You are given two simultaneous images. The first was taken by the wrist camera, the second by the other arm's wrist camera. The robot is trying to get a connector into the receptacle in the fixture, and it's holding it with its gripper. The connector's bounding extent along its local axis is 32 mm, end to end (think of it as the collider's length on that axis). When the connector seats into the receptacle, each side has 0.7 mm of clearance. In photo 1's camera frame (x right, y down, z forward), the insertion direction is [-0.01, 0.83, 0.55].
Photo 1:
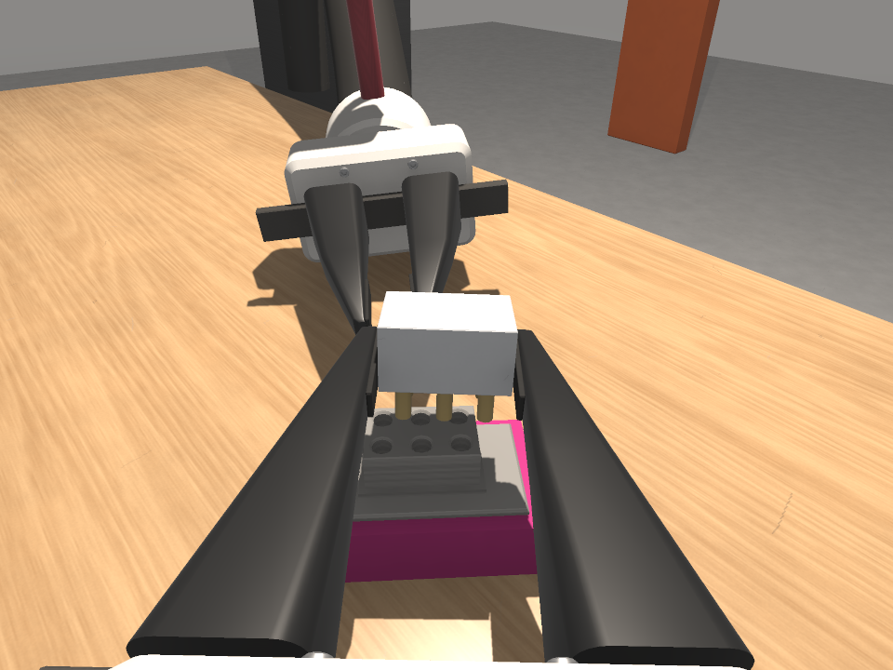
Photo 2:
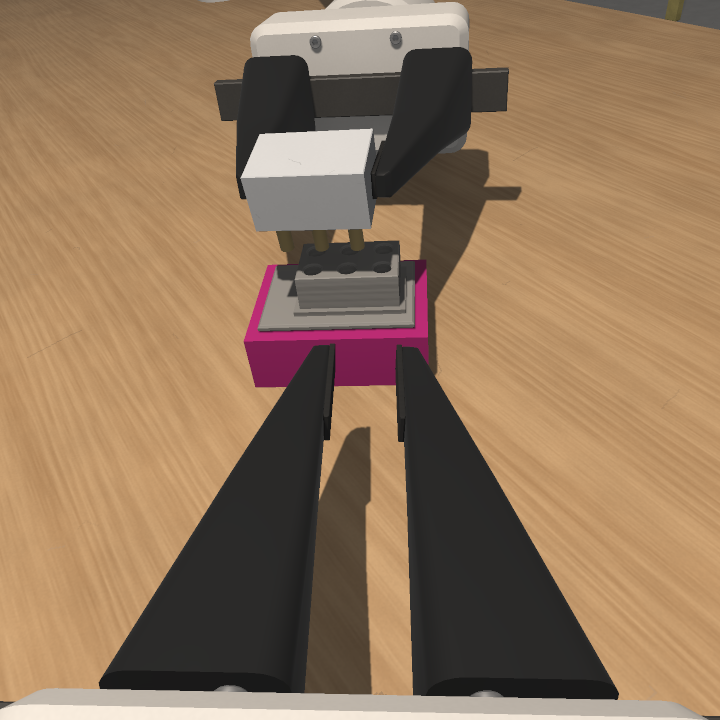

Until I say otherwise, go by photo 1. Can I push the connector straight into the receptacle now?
Not yet. Swing the connector's tail end 7 degrees towards the camera, pivoting on its lower end. Turn it 4 degrees counterclockwise, as seen from its tail end. Move the connector 7.1 mm left and 0.5 mm towards the camera. Then push it straight in.
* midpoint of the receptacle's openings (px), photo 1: [421, 430]
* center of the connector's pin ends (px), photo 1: [444, 405]
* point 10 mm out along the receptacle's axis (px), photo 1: [420, 405]
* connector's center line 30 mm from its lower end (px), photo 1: [447, 315]
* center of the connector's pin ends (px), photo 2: [325, 235]
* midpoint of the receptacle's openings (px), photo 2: [348, 258]
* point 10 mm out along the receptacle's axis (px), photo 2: [345, 233]
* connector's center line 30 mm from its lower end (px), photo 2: [309, 157]
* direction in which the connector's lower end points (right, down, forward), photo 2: [0.11, 0.67, 0.73]
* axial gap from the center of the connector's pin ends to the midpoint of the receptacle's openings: 9.5 mm
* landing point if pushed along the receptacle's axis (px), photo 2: [328, 259]
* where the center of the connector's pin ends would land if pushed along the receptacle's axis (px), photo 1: [443, 429]
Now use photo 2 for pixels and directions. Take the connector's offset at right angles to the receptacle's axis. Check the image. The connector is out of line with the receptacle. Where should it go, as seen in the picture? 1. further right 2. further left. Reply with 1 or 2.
1
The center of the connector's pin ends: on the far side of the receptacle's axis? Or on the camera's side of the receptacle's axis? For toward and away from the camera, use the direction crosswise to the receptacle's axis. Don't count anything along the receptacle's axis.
far side
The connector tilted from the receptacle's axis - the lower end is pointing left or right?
right
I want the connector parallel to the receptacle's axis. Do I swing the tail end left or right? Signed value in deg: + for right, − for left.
3
